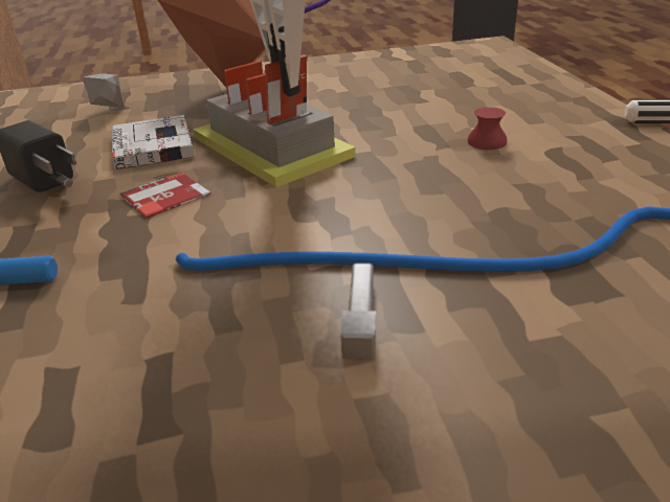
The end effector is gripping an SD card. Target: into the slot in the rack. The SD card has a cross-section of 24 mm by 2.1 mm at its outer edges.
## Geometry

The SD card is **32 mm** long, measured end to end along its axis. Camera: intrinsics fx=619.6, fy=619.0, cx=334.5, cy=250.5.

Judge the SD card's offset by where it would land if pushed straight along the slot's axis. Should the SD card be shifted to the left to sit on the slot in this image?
No

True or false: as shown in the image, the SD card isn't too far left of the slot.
False

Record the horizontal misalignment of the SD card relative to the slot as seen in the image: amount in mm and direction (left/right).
2.8 mm left

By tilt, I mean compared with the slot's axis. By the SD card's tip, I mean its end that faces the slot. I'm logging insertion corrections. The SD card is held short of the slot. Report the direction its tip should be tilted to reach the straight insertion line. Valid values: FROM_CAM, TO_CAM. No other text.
TO_CAM

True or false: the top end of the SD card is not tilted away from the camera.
True

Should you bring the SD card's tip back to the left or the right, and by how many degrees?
The right, 4°
